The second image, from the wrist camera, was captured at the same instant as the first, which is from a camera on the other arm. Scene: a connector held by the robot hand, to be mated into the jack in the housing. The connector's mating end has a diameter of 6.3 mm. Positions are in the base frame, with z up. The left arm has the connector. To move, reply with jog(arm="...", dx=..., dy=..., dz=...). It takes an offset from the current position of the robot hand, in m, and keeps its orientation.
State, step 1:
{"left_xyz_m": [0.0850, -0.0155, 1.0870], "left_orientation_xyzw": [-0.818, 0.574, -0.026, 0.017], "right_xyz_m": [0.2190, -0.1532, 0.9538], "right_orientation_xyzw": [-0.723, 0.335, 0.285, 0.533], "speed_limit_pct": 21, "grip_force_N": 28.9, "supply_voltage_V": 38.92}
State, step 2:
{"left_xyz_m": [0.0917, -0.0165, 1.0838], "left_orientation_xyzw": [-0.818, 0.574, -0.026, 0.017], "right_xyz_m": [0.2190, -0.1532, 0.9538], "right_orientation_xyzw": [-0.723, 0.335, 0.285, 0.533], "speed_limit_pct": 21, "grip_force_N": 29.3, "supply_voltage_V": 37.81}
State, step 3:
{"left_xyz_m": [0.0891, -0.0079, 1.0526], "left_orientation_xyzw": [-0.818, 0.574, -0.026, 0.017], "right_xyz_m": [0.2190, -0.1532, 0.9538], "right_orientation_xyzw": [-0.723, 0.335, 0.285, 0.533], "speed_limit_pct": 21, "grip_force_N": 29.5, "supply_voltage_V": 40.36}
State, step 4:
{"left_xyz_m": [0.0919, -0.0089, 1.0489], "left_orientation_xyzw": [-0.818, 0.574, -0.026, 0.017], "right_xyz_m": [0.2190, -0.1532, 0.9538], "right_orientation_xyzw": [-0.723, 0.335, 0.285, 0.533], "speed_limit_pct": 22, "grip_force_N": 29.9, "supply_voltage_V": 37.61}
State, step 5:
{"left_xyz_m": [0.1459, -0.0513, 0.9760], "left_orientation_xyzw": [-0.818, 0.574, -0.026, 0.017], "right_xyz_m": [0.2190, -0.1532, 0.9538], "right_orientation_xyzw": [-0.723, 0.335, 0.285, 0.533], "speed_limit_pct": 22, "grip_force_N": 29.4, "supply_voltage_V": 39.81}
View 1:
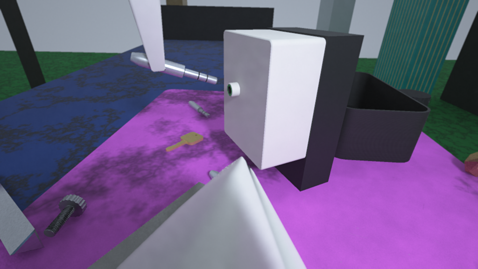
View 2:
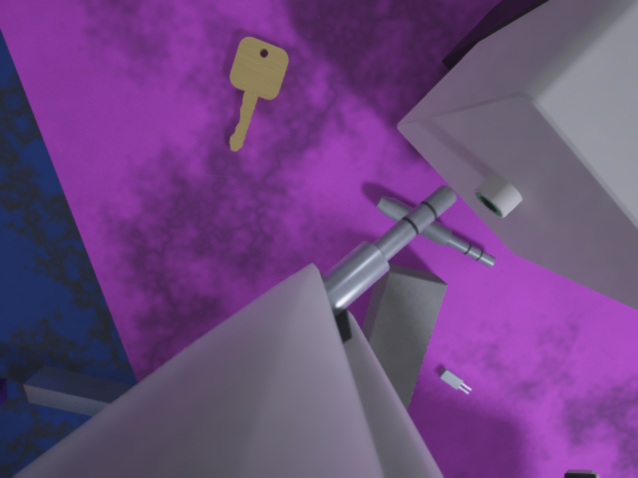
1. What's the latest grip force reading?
29.4 N

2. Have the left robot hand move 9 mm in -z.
jog(arm="left", dx=0.0000, dy=0.0000, dz=-0.0090)

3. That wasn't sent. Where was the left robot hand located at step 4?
[0.0919, -0.0089, 1.0489]
